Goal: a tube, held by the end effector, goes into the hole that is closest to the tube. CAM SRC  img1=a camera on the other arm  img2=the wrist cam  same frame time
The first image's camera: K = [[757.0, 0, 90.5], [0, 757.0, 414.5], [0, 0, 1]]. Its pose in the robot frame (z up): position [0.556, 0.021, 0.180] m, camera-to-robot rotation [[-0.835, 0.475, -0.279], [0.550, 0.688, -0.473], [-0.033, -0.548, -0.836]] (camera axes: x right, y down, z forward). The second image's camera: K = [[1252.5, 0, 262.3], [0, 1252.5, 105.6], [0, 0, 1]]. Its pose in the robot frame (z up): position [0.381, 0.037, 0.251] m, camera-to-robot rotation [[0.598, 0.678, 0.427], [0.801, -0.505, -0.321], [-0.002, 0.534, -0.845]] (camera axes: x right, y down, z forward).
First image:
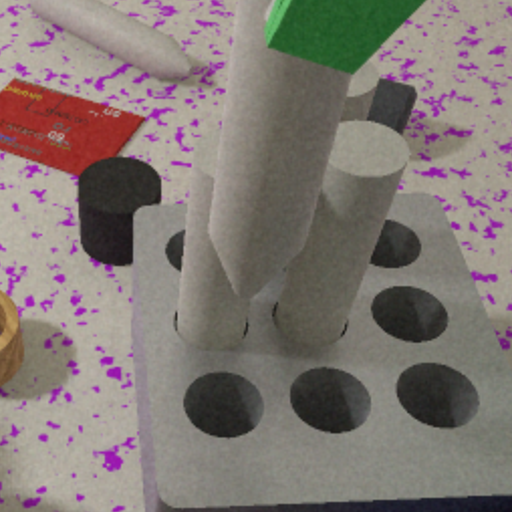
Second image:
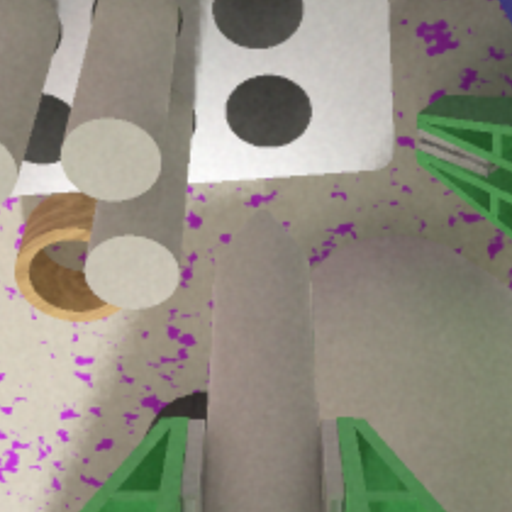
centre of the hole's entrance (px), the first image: [223, 403]
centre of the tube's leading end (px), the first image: [245, 290]
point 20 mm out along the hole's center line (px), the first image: [235, 344]
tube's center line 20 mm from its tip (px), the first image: [263, 201]
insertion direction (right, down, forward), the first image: [0.03, 0.55, 0.84]
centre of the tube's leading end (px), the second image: [262, 218]
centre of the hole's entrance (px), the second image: [268, 112]
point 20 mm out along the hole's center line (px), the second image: [268, 171]
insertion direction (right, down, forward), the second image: [0.00, -0.53, 0.85]
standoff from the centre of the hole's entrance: 33.9 mm
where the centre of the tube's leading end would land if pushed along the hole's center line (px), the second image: [263, 111]
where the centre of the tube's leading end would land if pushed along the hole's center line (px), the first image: [223, 399]

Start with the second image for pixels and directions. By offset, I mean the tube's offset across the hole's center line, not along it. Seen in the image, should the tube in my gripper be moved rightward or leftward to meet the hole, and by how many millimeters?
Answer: Rightward, 1.0 mm

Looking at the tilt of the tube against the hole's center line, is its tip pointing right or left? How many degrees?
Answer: 0°

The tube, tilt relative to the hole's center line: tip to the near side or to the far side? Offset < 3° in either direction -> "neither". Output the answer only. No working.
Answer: neither

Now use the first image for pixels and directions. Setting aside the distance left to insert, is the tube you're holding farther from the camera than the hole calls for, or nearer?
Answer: Farther
